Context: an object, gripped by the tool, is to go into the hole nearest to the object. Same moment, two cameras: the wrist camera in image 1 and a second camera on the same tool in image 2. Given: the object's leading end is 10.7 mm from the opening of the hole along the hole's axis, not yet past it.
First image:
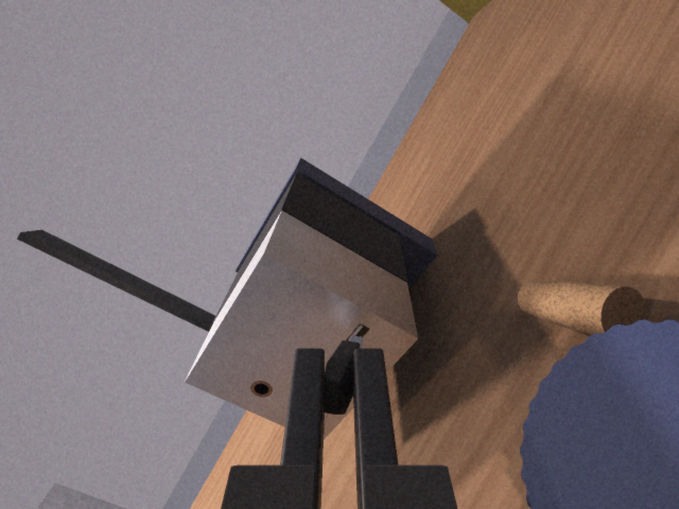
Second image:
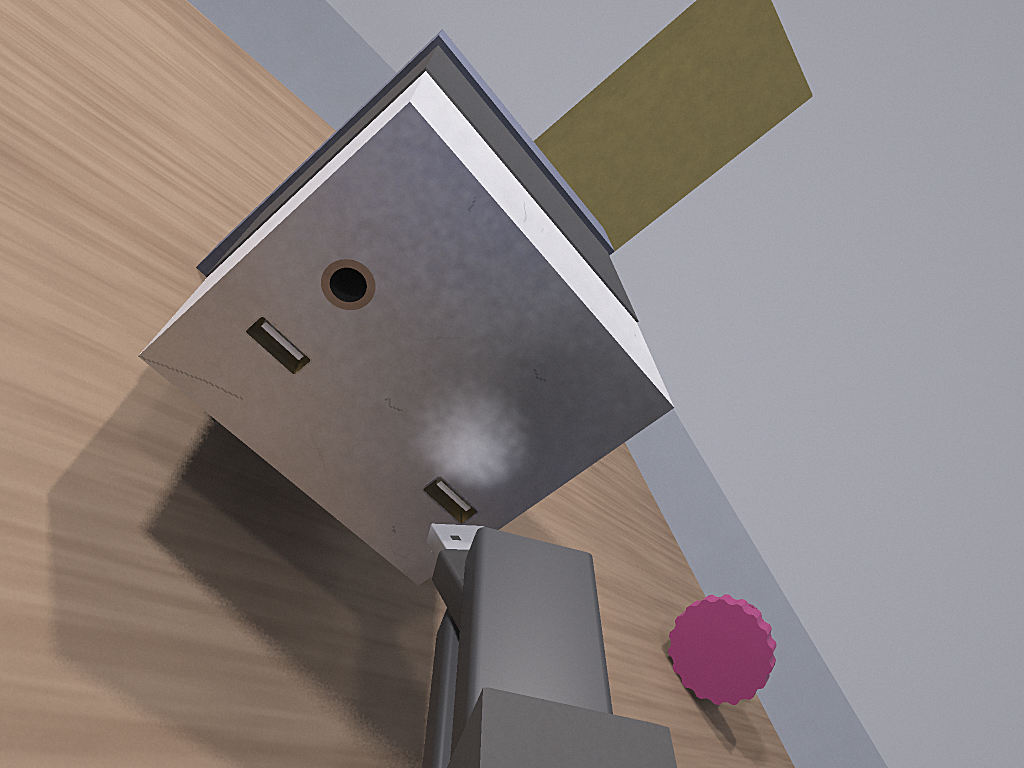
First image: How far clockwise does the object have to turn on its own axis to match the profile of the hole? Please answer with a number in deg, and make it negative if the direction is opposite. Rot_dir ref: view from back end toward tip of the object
32

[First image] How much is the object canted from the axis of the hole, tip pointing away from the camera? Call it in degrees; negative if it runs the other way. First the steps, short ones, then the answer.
Tip at [356, 350]
30 mm back along its center line: [337, 386]
If it were straight, that would be at [356, 412]
The difference has a component of 20.7 px towards the camera
At about 2.23 px/mm, that's 20.7 / 2.23 = 9.3 mm
Its back end leans asin(9.3 / 30) = 18° that way, so its tip points away from the camera
=> 18

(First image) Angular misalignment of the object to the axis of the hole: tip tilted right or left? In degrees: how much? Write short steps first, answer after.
Tip at [356, 350]
30 mm back along its center line: [337, 386]
If it were straight, that would be at [356, 412]
The difference has a component of 19.4 px left
At about 3.1 px/mm, that's 19.4 / 3.1 = 6.3 mm
Its back end leans asin(6.3 / 30) = 12° that way, so its tip points right
=> 12° right

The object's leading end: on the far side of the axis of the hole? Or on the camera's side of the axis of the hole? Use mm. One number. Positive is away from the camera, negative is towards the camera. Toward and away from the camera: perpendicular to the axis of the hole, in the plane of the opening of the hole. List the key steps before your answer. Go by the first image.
The first image: tip at [356, 350], hole at [356, 336]
The second image: tip at [455, 534], hole at [450, 500]
Let g be the gap along the axis, d the offset away from the first image's camera, and s the offset to the right in the first image
s ≈ 0.0 mm
In the first image it looks 5.6 mm out along the axis: 0.63 g + 0.78 d = 5.6
In the second image it looks 1.4 mm across the axis (right is positive): -0.98 d - 0.21 s = 1.4
Solving: g = 10.7 mm, d = -1.4 mm
=> -1.4

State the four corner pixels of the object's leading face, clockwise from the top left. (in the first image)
[351, 335], [363, 336], [361, 366], [350, 364]

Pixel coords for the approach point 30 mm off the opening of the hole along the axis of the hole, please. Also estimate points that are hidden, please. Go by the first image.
[356, 390]

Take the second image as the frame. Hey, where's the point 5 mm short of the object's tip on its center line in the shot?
[463, 546]

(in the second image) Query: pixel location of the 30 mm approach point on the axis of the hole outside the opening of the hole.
[445, 599]

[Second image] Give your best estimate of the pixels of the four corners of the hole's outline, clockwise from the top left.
[422, 489], [439, 476], [478, 511], [461, 523]

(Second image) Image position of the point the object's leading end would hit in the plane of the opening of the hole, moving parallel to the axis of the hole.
[456, 502]

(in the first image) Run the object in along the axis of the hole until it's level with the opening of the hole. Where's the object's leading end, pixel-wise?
[356, 333]

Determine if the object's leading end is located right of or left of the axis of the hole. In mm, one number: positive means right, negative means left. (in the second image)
1.4

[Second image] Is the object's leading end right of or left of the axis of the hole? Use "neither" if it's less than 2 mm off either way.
neither
